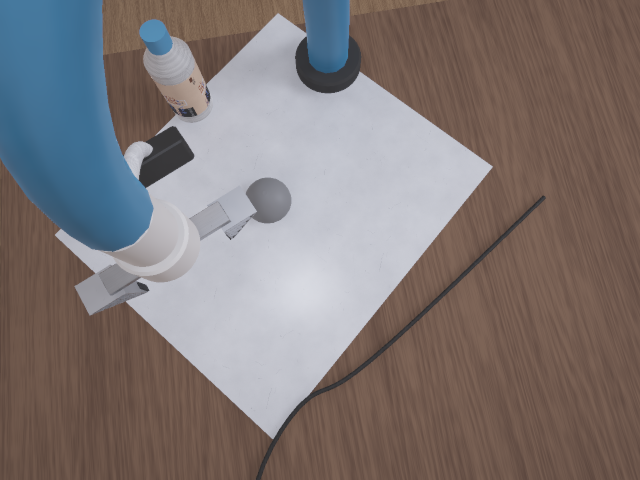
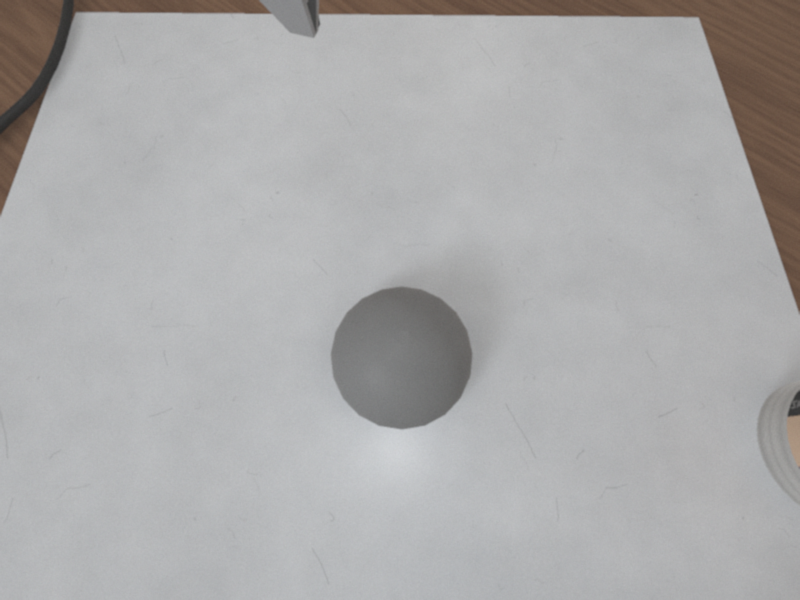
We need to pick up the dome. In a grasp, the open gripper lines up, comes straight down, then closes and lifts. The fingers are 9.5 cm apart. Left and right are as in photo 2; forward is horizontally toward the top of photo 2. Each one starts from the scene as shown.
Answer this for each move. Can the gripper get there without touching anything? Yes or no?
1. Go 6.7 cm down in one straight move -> Yes
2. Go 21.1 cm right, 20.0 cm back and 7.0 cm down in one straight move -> No
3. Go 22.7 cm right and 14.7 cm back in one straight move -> No
